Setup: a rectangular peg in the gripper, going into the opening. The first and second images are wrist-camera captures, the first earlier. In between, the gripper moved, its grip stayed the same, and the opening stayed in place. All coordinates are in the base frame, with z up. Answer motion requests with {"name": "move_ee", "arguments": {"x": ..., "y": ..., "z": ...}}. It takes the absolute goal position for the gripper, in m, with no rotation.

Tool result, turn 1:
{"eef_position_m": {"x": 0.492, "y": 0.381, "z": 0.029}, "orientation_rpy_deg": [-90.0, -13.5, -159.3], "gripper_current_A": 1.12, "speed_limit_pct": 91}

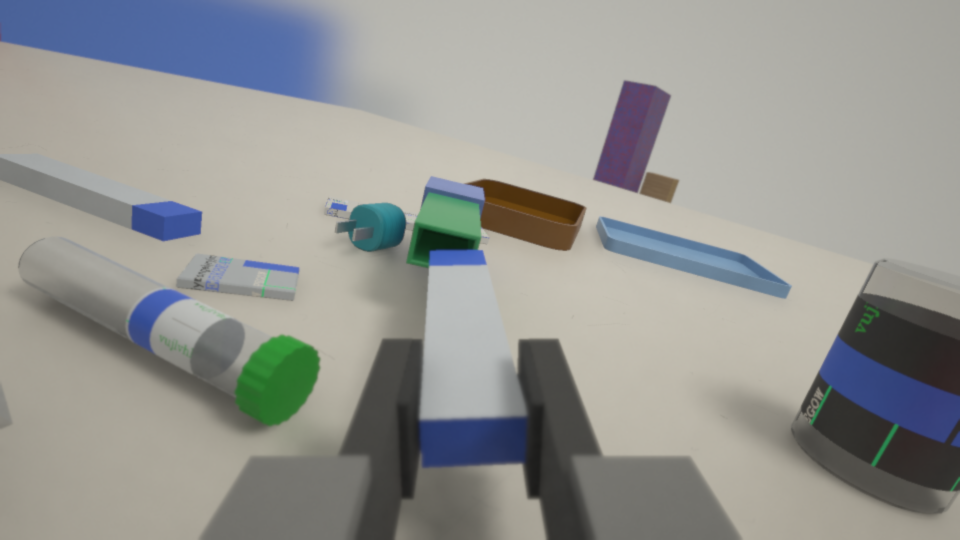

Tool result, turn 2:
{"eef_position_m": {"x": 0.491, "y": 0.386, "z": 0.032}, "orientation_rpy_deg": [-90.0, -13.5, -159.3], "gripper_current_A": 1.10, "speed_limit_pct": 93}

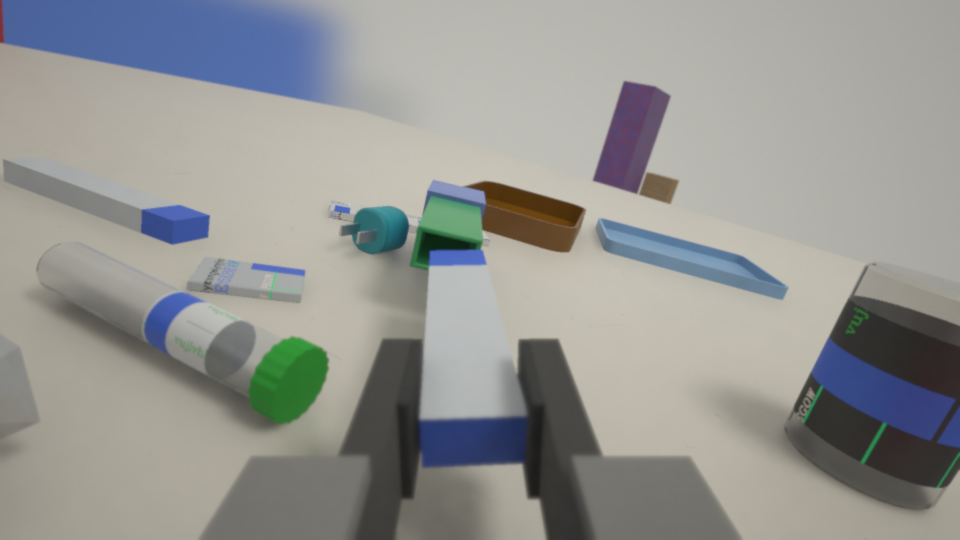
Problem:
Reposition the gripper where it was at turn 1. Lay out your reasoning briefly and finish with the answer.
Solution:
Now at {"x": 0.491, "y": 0.386, "z": 0.032}
Move by {"x": 0.001, "y": -0.005, "z": -0.003}
x: 0.491 + 0.001 = 0.492
y: 0.386 - 0.005 = 0.381
z: 0.032 - 0.003 = 0.029
Final answer: {"name": "move_ee", "arguments": {"x": 0.492, "y": 0.381, "z": 0.029}}
